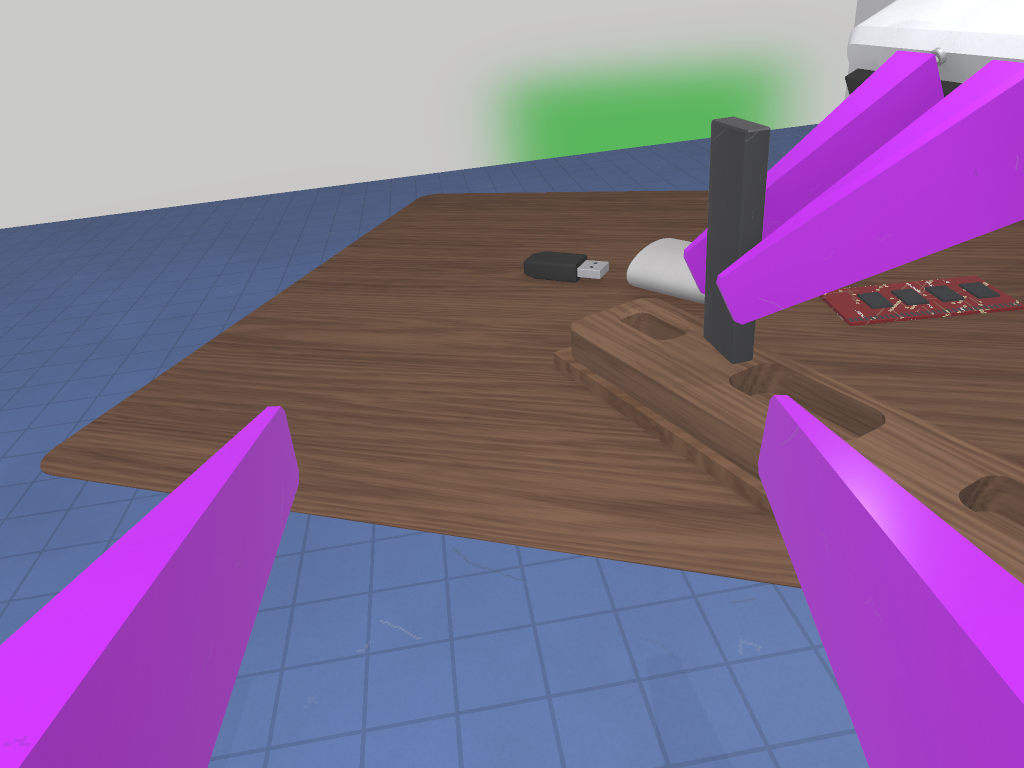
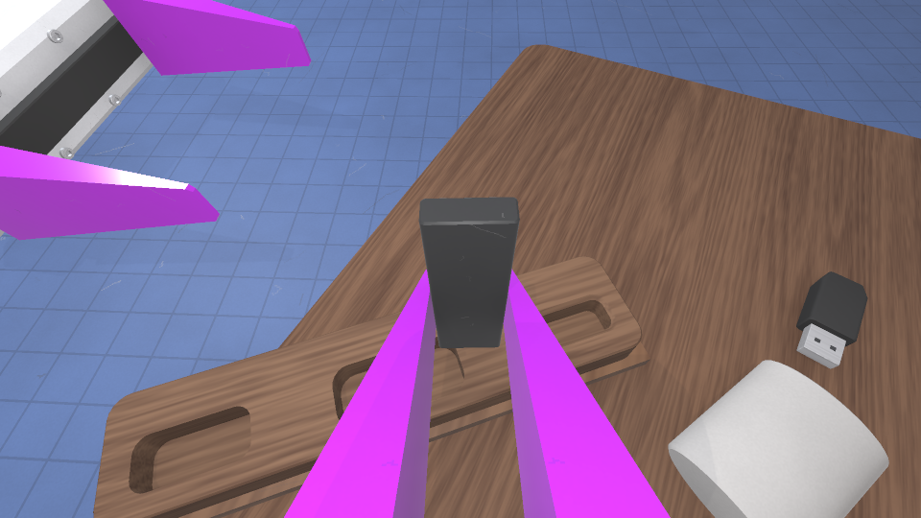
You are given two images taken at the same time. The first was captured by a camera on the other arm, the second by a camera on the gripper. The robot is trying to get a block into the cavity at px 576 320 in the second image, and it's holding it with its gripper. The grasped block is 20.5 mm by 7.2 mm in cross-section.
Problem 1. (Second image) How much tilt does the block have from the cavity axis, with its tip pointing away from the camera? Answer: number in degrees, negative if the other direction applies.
0

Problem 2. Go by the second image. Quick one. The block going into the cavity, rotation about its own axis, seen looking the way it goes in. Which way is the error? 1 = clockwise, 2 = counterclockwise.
1

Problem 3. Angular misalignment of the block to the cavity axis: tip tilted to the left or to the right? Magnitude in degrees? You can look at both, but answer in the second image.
0°

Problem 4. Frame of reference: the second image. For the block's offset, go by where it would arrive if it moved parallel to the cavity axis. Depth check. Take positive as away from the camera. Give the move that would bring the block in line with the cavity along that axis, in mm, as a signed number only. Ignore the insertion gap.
+21

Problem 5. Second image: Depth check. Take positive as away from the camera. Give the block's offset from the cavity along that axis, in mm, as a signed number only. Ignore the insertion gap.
-21
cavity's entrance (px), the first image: (652, 322)
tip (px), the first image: (727, 348)
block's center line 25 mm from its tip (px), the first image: (731, 272)
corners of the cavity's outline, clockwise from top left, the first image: (617, 316), (643, 307), (690, 329), (662, 339)
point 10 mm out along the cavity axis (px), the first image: (652, 297)
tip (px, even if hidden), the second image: (469, 338)
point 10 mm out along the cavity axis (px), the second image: (582, 307)
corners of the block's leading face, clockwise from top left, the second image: (440, 330), (497, 329), (498, 346), (440, 347)
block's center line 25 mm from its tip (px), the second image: (469, 303)
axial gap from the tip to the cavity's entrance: 7 mm
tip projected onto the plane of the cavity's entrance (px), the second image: (469, 345)
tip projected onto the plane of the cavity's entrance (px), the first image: (725, 367)

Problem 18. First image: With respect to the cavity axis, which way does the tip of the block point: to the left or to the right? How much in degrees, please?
0°

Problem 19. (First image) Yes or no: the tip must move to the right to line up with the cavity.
no

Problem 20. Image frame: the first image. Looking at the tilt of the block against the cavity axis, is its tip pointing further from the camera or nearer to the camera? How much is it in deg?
0°
